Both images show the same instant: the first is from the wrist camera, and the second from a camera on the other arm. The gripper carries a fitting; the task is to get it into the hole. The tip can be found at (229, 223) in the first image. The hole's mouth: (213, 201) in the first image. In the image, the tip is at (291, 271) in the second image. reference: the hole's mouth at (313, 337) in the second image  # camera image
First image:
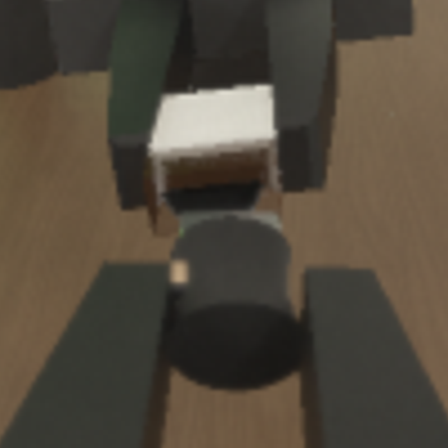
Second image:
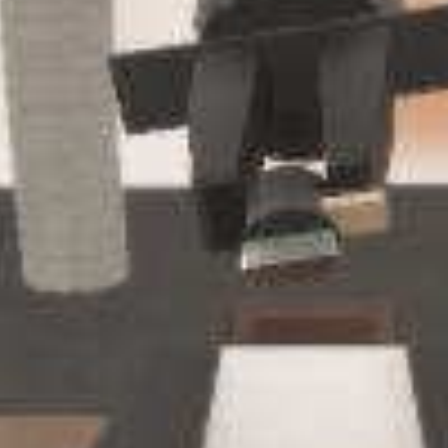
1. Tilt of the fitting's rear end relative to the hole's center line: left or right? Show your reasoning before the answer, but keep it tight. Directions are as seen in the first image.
Tip at (229, 223)
30 mm back along its center line: (235, 328)
If it were straight, that would be at (223, 329)
The difference has a component of 12.0 px right
At about 8.55 px/mm, that's 12.0 / 8.55 = 1.4 mm
Its rear end leans asin(1.4 / 30) = 3° that way, so its tip points left
So: Right

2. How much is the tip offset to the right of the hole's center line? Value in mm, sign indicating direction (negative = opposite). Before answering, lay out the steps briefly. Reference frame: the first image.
Tip at (229, 223), hole at (213, 201)
Gap along the axis ≈ 15.9 mm
Pushed straight in, it lands at (231, 182)
Its miss has a component of 16.5 px right
Scale that way ≈ 6.26 px/mm
Offset = 16.5 / 6.26 = 2.6 mm
So: 2.6

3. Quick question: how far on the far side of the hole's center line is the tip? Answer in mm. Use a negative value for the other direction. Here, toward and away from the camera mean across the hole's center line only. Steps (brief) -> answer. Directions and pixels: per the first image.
The first image: tip at (229, 223), hole at (213, 201)
The second image: tip at (291, 271), hole at (313, 337)
Let g be the gap along the axis, d the offset away from the first image's camera, and s the offset to the right in the first image
s ≈ 2.6 mm
In the first image it looks 3.1 mm out along the axis: 0.39 g + 0.92 d - 0.02 s = 3.1
In the second image it looks 9.5 mm out along the axis: 0.44 g - 0.88 d - 0.17 s = 9.5
Solving: g = 15.9 mm, d = -3.3 mm
So: -3.3

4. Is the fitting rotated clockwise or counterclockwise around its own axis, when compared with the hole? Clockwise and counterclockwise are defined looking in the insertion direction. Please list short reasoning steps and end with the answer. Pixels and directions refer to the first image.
Across its tip, its midline runs from (184, 223) to (274, 224)
Matched to the hole, that would run from (184, 229) to (273, 218)
So it's rolled about 8° clockwise
So: Clockwise
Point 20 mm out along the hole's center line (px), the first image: (208, 256)
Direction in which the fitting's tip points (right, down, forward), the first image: [-0.02, -0.45, 0.89]
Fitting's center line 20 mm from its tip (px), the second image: (288, 225)
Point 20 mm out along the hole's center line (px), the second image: (313, 279)
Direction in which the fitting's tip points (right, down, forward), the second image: [0.05, 0.46, -0.89]
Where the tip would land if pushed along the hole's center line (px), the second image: (289, 317)

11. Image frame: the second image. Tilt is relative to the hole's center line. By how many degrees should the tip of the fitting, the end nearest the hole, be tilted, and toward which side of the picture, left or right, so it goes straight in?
3° to the left

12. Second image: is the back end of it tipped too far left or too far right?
left
